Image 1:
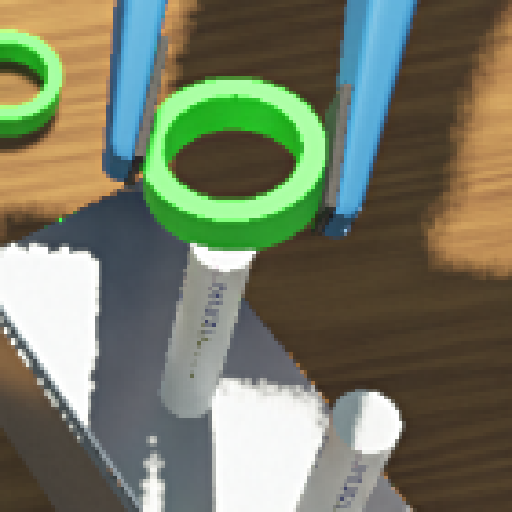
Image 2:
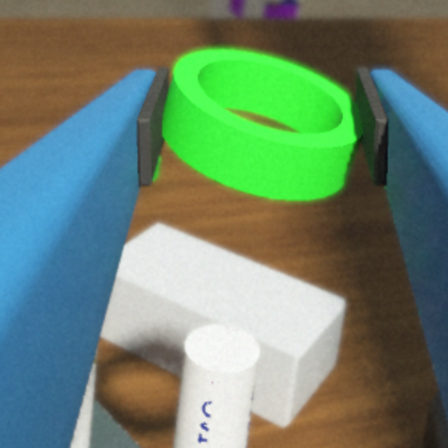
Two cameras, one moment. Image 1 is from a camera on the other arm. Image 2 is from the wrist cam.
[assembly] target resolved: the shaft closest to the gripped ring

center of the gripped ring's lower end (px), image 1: x=233, y=180
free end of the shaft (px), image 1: x=223, y=242
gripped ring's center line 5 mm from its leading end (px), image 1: x=232, y=161
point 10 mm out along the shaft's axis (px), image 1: x=230, y=212
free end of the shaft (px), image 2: x=222, y=347
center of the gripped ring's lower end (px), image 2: x=254, y=145
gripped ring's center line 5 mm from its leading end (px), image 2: x=264, y=115
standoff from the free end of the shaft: 29.3 mm
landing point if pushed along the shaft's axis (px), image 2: x=232, y=320
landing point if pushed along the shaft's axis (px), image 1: x=211, y=274

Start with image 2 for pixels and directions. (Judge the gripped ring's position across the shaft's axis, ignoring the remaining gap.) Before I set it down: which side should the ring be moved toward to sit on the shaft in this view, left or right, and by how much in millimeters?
Left, 0.9 millimeters

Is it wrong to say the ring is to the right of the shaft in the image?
No

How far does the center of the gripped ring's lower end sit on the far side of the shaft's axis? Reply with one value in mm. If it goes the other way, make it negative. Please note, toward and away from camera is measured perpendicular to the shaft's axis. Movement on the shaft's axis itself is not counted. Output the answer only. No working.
6.9

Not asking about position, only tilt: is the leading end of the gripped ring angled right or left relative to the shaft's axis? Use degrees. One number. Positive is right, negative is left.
-9

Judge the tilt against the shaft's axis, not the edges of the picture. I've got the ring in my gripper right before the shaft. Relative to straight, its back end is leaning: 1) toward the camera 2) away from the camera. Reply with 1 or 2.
1

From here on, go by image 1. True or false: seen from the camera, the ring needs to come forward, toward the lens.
False
